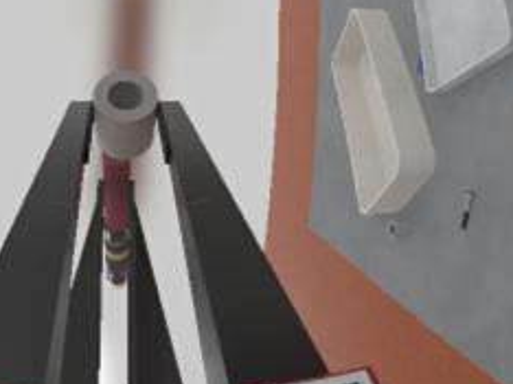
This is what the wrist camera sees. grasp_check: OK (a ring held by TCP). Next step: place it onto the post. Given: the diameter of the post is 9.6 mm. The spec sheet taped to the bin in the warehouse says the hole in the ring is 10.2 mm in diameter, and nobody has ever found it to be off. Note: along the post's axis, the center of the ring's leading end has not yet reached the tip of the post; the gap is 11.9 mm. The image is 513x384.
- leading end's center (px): (124, 134)
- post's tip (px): (116, 152)
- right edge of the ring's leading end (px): (153, 134)
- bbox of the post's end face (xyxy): [101, 140, 130, 164]
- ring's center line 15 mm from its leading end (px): (125, 106)
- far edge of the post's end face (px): (116, 140)
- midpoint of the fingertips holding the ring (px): (125, 107)
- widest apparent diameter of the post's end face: 29 px
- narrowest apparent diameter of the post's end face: 25 px
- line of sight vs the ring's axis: 32.8°
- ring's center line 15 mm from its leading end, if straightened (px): (125, 106)
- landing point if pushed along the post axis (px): (124, 154)

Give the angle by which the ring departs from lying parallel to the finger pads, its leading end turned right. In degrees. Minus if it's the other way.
0.0

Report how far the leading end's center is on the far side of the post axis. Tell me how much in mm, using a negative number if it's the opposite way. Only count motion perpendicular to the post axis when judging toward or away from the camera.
-0.8

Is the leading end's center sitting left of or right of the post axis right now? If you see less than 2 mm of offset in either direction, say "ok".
right

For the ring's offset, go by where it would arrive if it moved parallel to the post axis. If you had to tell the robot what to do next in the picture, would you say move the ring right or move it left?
I'd say move it left.
